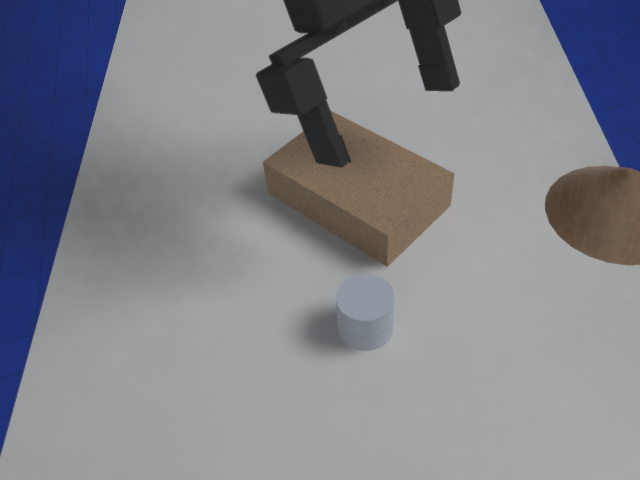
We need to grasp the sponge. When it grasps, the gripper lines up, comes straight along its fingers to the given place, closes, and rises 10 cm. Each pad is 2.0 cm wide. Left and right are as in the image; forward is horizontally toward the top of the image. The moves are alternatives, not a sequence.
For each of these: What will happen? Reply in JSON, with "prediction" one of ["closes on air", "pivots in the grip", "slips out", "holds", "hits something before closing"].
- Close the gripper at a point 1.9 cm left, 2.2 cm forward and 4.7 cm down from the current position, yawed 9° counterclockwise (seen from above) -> {"prediction": "holds"}
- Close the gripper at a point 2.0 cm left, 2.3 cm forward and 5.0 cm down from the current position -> {"prediction": "holds"}
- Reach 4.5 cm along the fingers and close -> {"prediction": "closes on air"}
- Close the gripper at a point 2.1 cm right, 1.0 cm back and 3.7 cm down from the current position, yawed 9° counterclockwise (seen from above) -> {"prediction": "closes on air"}
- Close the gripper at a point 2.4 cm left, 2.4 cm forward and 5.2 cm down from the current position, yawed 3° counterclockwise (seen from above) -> {"prediction": "holds"}
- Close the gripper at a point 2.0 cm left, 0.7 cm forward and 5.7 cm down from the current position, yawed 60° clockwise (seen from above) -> {"prediction": "hits something before closing"}
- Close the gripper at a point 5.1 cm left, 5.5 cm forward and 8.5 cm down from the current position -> {"prediction": "hits something before closing"}
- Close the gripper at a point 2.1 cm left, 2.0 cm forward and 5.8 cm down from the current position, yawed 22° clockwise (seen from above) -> {"prediction": "hits something before closing"}
